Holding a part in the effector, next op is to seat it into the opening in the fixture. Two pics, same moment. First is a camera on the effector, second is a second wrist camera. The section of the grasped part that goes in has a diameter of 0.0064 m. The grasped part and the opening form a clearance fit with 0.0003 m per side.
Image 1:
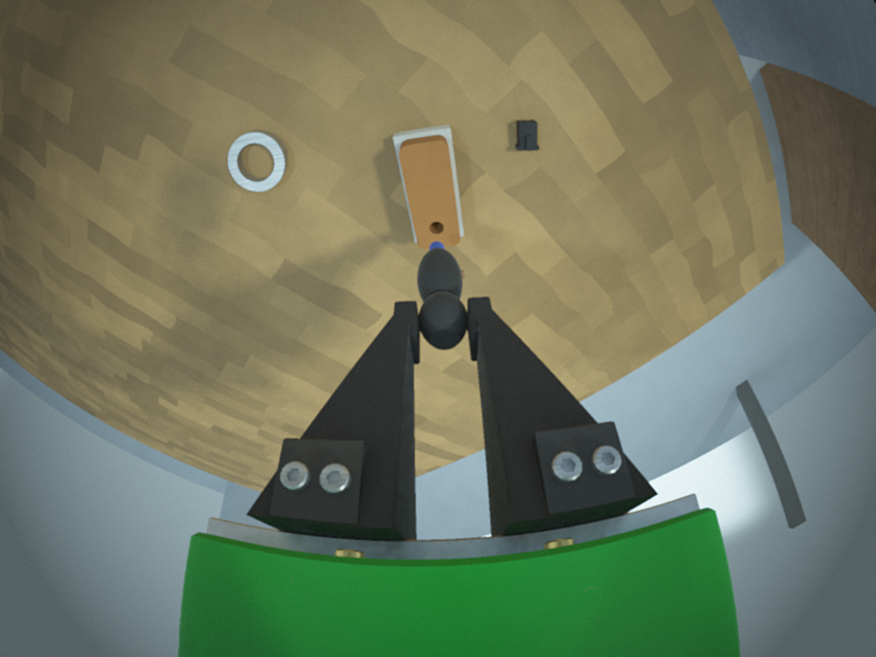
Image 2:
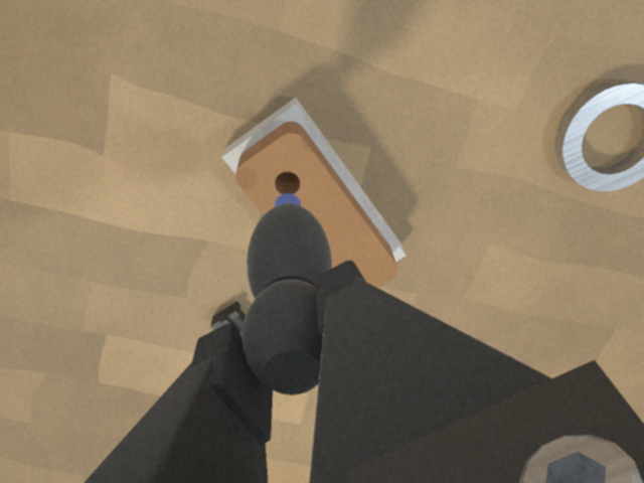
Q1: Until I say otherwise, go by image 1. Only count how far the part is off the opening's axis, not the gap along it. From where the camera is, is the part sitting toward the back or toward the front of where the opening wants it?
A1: back

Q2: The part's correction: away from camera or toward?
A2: Toward the camera.

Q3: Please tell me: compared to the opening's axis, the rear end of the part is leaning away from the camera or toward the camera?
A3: Toward

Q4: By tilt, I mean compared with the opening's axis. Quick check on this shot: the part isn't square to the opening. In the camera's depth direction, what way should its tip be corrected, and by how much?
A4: Toward the camera, 3°

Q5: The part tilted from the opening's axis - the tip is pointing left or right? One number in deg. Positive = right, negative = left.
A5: -1

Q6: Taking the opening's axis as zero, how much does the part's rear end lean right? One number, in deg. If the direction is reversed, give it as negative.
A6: 1
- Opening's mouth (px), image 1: (436, 228)
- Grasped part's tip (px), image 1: (436, 247)
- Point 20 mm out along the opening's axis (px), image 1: (438, 250)
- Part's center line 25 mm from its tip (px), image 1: (439, 279)
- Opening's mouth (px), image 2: (287, 183)
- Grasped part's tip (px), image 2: (287, 204)
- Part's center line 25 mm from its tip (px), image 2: (289, 260)
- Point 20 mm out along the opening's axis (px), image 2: (287, 215)
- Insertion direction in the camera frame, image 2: [-0.05, -0.46, 0.89]
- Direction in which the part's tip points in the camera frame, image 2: [-0.07, -0.50, 0.86]
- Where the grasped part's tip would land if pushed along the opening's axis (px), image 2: (287, 180)
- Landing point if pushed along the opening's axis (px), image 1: (435, 229)
